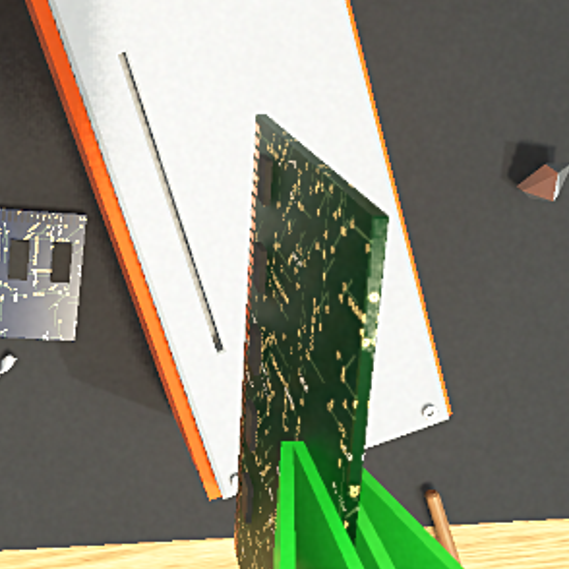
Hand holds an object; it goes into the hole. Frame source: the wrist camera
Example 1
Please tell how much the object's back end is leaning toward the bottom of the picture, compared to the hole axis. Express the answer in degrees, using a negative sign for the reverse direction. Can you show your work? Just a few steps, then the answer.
Leading end at [248, 348]
30 mm back along its center line: [283, 432]
If it were straight, that would be at [303, 425]
The difference has a component of 7.3 px toward the bottom of the picture
At about 6.24 px/mm, that's 7.3 / 6.24 = 1.2 mm
Its back end leans asin(1.2 / 30) = 2° that way, so its leading end points toward the top of the picture
Answer: 2

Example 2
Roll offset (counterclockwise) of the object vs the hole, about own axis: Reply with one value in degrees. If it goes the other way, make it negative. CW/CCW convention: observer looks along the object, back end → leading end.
-19

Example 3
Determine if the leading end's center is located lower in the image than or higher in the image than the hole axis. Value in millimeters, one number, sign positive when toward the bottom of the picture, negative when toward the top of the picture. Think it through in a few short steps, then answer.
Leading end at [248, 348], hole at [173, 210]
Gap along the axis ≈ 75.2 mm
Pushed straight in, it lands at [170, 240]
Its miss has a component of 30.0 px toward the bottom of the picture
Scale that way ≈ 3.78 px/mm
Offset = 30.0 / 3.78 = 7.9 mm
Answer: 7.9

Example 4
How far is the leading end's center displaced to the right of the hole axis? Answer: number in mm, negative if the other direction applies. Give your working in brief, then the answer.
Leading end at [248, 348], hole at [173, 210]
Gap along the axis ≈ 75.2 mm
Pushed straight in, it lands at [170, 240]
Its miss has a component of 2.4 px left
Scale that way ≈ 3.84 px/mm
Offset = 2.4 / 3.84 = 0.6 mm
Answer: -0.6

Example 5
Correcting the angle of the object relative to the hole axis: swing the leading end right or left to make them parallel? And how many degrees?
5° left

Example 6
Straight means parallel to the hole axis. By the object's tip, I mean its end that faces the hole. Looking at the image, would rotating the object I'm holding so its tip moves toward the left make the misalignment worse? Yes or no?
No
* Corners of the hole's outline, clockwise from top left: [119, 60], [127, 57], [222, 345], [215, 347]
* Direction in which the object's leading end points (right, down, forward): [0.02, -0.33, 0.94]
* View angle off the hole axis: 17°
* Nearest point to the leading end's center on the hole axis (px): [254, 306]
